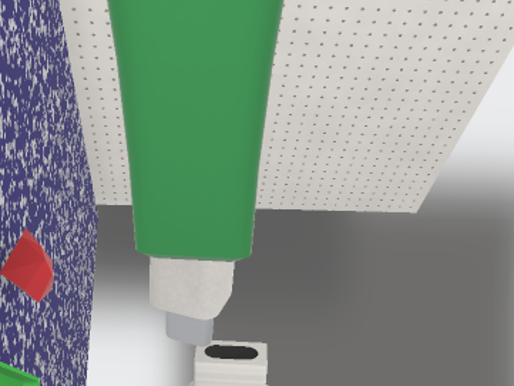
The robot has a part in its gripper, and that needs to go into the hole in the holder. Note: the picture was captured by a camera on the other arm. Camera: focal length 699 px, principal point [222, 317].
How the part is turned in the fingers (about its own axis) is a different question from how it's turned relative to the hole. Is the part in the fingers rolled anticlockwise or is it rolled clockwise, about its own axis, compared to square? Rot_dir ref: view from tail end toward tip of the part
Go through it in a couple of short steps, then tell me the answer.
Across its tip, its midline runs from [167, 332] to [209, 343]
Square in the fingers, that would run from [166, 335] to [211, 339]
So it's rolled about 16° clockwise
So: Clockwise

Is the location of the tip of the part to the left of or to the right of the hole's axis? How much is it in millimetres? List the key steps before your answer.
Tip at [188, 337], hole at [231, 352]
Gap along the axis ≈ 2.9 mm
Pushed straight in, it lands at [188, 351]
Its miss has a component of 43.1 px to the left
Scale that way ≈ 5.63 px/mm
Offset = 43.1 / 5.63 = 7.7 mm
So: Left, 7.7 mm

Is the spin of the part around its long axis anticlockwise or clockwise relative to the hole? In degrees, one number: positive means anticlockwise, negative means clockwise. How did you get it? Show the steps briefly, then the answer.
Across its tip, its midline runs from [167, 332] to [209, 343]
Matched to the hole, that would run from [166, 335] to [211, 339]
So it's rolled about 16° clockwise
So: -16

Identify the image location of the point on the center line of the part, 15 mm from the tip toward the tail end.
[192, 263]

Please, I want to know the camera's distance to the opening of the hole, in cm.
12.5 cm

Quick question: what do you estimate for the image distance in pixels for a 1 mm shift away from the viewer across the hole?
3.0

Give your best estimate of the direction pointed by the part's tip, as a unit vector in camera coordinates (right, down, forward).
[-0.07, 0.82, 0.57]

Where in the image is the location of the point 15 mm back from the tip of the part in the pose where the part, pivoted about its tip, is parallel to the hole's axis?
[189, 259]
